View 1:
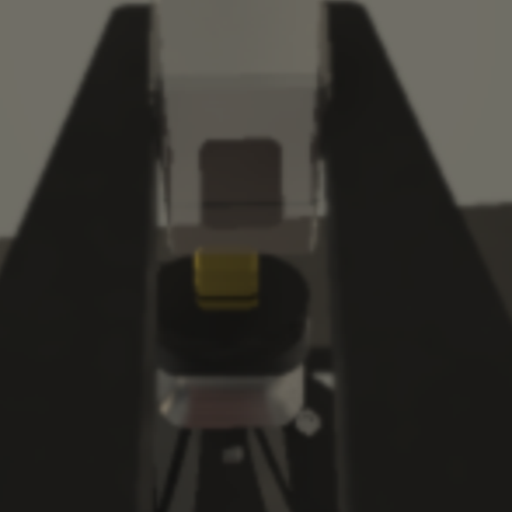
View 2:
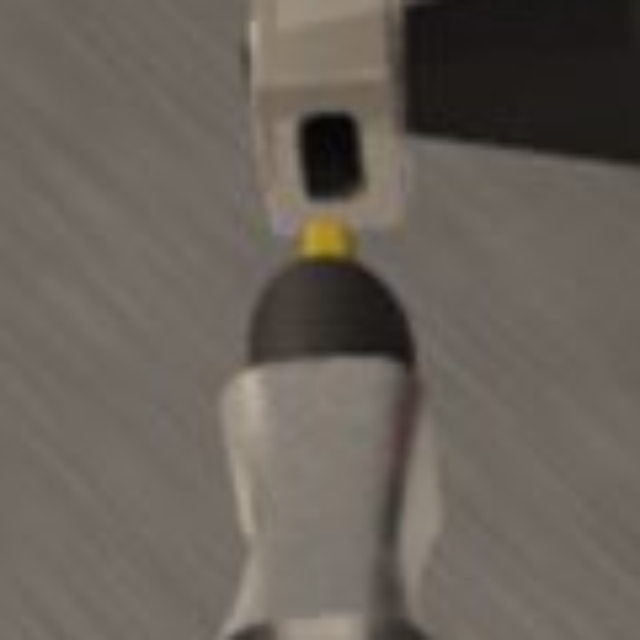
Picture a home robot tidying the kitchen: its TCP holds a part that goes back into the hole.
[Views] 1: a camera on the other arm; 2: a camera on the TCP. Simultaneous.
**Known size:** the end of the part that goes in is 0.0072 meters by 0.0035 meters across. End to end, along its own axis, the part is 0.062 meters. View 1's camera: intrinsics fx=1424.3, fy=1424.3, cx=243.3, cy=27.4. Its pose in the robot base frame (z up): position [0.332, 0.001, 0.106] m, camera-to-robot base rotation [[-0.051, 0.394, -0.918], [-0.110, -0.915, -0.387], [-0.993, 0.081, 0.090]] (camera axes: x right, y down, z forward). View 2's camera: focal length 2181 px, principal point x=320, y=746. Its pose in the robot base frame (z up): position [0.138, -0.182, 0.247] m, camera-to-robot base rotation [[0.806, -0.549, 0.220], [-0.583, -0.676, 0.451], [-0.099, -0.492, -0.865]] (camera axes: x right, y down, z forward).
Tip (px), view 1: x=226, y=257
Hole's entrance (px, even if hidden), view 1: x=241, y=206
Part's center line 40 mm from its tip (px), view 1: x=230, y=370
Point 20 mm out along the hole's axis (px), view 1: x=242, y=277
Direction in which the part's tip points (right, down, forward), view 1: [0.00, -0.52, -0.85]
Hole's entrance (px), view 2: x=331, y=158
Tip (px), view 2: x=332, y=253
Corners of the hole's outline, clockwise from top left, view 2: x=297, y=118, x=354, y=112, x=364, y=197, x=309, y=202
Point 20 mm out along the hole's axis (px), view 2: x=332, y=335
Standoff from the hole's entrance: 13 mm
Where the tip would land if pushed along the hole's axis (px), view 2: x=332, y=139
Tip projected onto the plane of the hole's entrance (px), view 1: x=224, y=209

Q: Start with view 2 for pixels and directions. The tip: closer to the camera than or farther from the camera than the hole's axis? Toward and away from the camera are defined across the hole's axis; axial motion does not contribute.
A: Closer

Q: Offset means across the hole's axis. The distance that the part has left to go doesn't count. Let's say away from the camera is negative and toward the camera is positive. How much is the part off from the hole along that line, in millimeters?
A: +2 mm

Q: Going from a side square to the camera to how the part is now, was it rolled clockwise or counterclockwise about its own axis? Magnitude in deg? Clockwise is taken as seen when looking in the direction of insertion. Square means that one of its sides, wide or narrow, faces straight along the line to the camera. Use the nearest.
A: Counterclockwise, 6°

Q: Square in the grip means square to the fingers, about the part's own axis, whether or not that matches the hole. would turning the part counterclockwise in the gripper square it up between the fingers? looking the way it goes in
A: no

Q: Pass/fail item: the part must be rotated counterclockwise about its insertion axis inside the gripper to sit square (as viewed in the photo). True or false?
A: False
